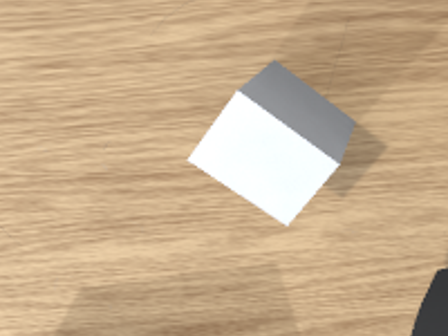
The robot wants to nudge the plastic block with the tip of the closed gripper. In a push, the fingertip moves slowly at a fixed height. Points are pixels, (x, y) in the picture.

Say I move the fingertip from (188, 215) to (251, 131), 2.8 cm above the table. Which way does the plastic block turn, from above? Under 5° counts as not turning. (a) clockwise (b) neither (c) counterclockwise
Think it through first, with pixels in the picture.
In the picture, it goes mostly up.
The center of mass is at (280, 138). Projected to the push's height, it's at (278, 142).
The push's line passes left of the center of mass.
Pushing up, left of the center of mass, turns it clockwise.
Answer: a
